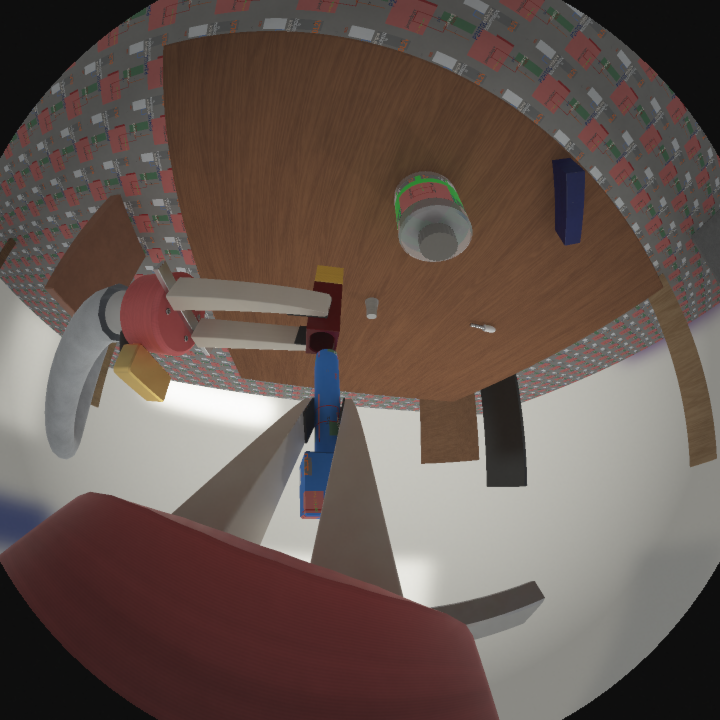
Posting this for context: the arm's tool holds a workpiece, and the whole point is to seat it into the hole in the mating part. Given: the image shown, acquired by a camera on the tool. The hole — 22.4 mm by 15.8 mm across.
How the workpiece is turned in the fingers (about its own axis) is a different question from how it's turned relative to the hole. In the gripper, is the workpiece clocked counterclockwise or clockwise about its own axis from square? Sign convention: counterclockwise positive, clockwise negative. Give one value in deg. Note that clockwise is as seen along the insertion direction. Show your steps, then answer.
Across its tip, its midline runs from x=317, y=356 to x=334, y=358
Square in the fingers, that would run from x=317, y=358 to x=335, y=357
So it's rolled about 17° clockwise
Answer: -17
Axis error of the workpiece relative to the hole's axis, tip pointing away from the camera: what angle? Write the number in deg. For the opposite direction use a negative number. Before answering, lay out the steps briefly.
Tip at x=326, y=357
50 mm back along its center line: x=327, y=425
If it were straight, that would be at x=321, y=427
The difference has a component of 2.6 px closer to the camera
At about 0.53 px/mm, that's 2.6 / 0.53 = 4.9 mm
Its rear end leans asin(4.9 / 50) = 6° that way, so its tip points farther from the camera
Answer: 6
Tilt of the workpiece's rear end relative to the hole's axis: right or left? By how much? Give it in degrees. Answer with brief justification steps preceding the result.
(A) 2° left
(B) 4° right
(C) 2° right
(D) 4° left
Tip at x=326, y=357
50 mm back along its center line: x=327, y=425
If it were straight, that would be at x=321, y=427
The difference has a component of 5.9 px right
At about 1.71 px/mm, that's 5.9 / 1.71 = 3.5 mm
Its rear end leans asin(3.5 / 50) = 4° that way, so its tip points left
Answer: B
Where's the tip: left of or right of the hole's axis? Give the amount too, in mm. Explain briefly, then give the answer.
Tip at x=326, y=357, hole at x=321, y=343
Gap along the axis ≈ 3.3 mm
Pushed straight in, it lands at x=326, y=353
Its miss has a component of 5.9 px right
Scale that way ≈ 1.48 px/mm
Offset = 5.9 / 1.48 = 4.0 mm
Answer: 4.0 mm right
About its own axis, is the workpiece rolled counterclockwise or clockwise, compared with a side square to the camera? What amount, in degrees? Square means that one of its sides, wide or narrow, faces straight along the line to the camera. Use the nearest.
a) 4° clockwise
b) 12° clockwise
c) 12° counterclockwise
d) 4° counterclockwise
b
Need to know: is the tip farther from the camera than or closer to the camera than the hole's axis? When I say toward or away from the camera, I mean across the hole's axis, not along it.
farther
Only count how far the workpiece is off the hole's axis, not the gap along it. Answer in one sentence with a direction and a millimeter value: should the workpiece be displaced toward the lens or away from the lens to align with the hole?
It should be displaced 11.4 mm toward the lens.
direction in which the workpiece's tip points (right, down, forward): [-0.09, -0.78, 0.62]
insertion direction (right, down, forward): [-0.01, -0.84, 0.55]
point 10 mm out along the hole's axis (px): x=320, y=356
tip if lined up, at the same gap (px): x=321, y=347
